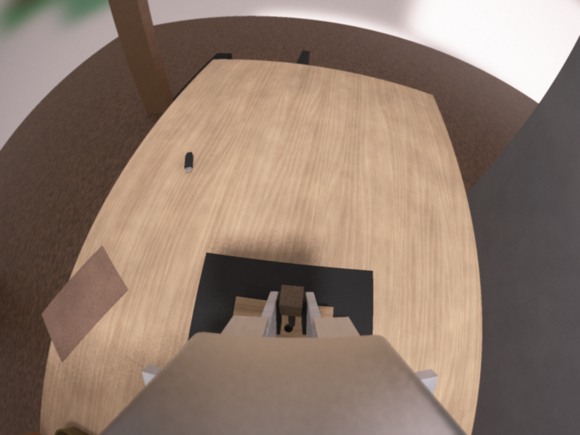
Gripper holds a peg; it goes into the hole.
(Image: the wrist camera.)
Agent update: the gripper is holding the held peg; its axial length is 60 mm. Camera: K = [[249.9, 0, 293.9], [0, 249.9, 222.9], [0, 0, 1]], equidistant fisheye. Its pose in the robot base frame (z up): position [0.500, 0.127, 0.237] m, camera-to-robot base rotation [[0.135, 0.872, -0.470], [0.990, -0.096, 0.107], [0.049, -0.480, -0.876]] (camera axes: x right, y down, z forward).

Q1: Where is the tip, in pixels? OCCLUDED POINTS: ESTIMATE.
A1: (291, 324)

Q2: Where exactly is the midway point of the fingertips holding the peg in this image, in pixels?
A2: (291, 306)

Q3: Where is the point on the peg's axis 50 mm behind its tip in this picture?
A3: (291, 302)

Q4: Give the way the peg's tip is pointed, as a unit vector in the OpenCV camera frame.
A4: [-0.01, 0.61, 0.79]

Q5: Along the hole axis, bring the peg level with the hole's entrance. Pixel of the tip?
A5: (291, 324)

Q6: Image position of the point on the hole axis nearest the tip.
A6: (288, 328)

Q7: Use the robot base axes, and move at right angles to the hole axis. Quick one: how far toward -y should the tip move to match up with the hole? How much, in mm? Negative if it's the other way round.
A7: 2.8

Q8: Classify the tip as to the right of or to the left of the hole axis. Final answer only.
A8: Right

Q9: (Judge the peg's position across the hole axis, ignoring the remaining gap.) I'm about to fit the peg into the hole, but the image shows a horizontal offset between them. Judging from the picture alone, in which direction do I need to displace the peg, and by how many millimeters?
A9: Left, 2.4 mm.

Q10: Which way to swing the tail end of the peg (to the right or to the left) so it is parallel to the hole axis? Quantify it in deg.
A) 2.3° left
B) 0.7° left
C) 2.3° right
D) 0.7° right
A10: C

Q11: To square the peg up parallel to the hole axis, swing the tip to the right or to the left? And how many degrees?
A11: Left, 2.3°

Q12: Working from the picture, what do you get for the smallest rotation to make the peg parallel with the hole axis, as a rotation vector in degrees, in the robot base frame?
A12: [-1, 9, 0]

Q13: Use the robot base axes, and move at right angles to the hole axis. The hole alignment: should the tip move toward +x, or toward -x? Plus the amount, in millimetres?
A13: +x, 2.7 mm

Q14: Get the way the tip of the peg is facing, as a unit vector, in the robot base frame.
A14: [0.16, 0.02, -0.99]

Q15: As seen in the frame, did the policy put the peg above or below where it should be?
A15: Above

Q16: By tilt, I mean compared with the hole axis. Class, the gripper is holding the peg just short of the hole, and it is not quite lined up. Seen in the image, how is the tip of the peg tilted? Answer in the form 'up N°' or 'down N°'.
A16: down 8.9°
